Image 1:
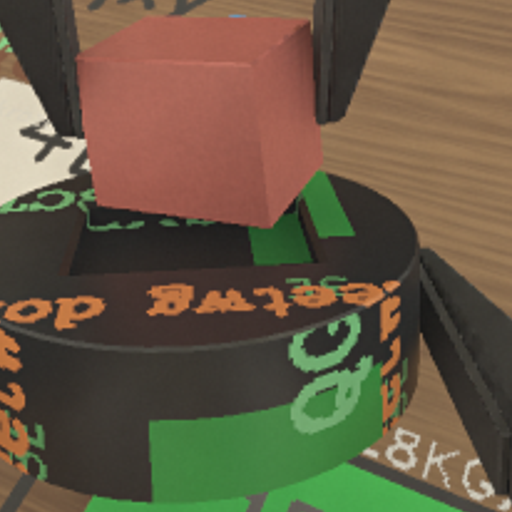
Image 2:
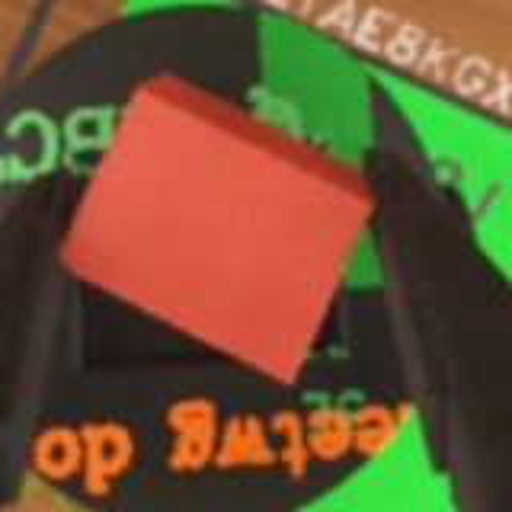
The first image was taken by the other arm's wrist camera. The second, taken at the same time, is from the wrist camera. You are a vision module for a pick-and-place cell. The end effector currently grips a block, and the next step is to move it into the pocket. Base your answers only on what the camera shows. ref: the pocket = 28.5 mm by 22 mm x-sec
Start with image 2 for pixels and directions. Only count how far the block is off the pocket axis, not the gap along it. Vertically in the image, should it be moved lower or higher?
Lower

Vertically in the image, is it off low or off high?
High
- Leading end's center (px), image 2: [229, 195]
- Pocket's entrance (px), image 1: [192, 228]

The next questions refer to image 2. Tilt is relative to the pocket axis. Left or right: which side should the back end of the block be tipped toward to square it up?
Right

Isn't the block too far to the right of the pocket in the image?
Yes
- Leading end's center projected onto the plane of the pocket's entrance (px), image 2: [229, 193]

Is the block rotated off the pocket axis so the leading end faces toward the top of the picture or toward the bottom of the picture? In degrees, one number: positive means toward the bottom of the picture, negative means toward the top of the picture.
-7

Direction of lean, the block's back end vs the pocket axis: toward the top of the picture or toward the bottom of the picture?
Down

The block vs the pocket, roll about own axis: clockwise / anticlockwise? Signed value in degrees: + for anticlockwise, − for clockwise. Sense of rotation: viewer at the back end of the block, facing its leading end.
-29

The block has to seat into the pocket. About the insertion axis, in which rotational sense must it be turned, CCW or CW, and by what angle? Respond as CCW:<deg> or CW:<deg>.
CCW:29
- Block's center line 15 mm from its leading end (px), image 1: [197, 77]
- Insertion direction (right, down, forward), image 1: [0.04, 0.98, 0.18]
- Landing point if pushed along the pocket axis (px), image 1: [213, 209]
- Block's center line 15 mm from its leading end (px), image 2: [218, 221]
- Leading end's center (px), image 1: [212, 185]
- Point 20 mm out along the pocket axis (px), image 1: [185, 71]
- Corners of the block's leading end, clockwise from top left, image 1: [97, 207], [166, 149], [323, 164], [270, 230]
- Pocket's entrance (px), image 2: [207, 251]

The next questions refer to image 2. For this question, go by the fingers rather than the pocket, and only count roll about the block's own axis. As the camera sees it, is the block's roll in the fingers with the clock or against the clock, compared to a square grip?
with the clock

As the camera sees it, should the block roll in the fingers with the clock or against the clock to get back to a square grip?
against the clock
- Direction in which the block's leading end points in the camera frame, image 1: [0.12, 0.95, 0.29]
